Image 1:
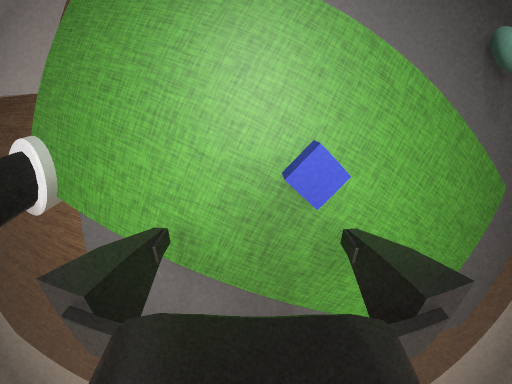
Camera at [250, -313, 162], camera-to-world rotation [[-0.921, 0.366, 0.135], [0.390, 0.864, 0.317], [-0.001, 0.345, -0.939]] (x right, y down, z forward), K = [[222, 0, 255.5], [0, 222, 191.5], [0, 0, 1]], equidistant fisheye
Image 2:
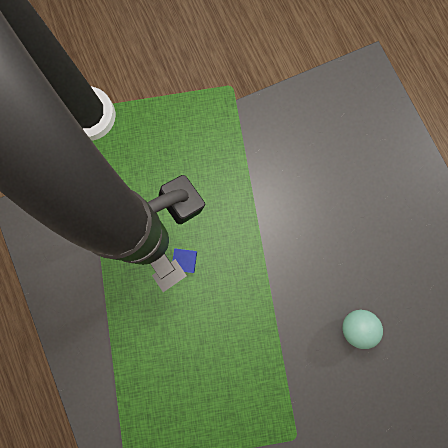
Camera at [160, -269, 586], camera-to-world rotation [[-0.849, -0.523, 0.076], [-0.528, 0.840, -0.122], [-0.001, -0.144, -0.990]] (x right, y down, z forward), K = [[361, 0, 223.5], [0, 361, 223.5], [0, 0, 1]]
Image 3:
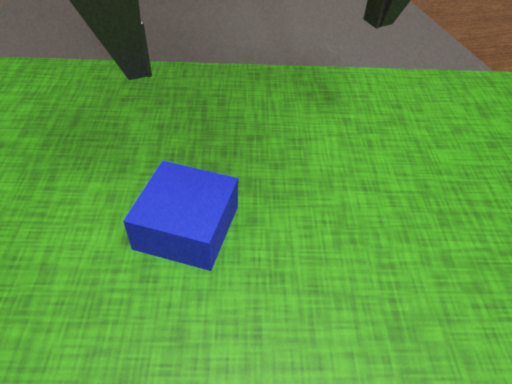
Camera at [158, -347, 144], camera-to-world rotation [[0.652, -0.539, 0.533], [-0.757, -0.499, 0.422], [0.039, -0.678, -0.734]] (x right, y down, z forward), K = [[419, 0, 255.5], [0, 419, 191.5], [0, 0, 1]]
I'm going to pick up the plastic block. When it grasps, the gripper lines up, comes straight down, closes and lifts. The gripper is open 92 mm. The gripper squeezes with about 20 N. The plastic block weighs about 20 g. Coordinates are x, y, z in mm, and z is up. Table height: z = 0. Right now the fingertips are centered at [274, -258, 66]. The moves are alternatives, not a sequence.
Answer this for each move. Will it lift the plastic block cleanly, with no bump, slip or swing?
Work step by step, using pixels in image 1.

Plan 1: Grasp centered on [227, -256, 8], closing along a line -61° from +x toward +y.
Open fingertips: [266, 135] and [353, 209]
Their height above the table: 8 mm
Way in: clear.
The fingers overlap it by 10 mm from their tips.
Width at the pads: 34 mm
Once gripped, the pads press on it head-on.
Weight: about 20 g
Center of mass: [316, 174], 1 mm horizontally from the middle of where it's gripped
The pads can hold that.
Answer: Yes.

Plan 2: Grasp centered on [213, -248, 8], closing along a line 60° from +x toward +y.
Open fingertips: [320, 231] and [346, 118]
Their height above the table: 8 mm
Way in: clear.
The fingers overlap it by 10 mm from their tips.
They meet a corner or a slope.
That's too steep for friction to hold.
Answer: No.
